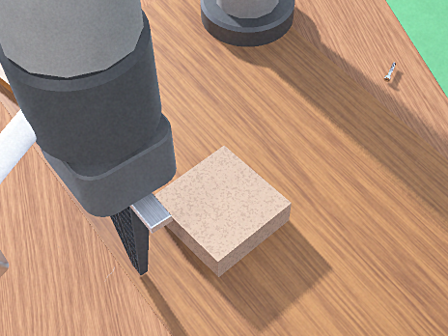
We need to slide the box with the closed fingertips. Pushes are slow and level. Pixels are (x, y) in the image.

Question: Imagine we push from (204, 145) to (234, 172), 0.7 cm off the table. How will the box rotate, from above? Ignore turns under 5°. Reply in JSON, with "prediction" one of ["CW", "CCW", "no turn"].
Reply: {"prediction": "CW"}
